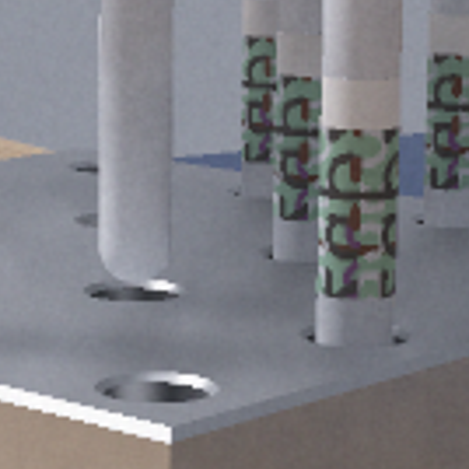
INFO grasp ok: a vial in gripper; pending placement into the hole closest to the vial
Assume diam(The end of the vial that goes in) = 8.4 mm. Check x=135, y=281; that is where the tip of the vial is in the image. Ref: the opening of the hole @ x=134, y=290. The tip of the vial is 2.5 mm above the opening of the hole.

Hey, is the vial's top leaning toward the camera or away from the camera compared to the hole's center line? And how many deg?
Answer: 0°
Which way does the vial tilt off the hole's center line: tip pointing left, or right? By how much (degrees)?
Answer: 0°
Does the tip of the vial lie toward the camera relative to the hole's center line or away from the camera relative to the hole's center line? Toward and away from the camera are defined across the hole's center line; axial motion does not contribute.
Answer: toward
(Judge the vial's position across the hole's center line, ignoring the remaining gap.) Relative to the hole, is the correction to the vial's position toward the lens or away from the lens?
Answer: Away from the lens
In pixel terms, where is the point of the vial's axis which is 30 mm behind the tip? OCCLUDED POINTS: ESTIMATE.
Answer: x=137, y=25
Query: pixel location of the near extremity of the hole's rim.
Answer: x=134, y=300
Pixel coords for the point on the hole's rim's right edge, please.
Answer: x=179, y=291
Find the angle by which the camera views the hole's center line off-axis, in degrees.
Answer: 78°
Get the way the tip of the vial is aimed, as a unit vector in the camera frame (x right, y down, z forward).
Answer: [0.00, 0.98, 0.18]
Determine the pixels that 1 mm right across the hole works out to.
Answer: 8.4
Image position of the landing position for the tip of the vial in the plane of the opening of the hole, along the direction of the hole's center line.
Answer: x=135, y=301
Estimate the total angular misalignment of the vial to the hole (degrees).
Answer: 0°
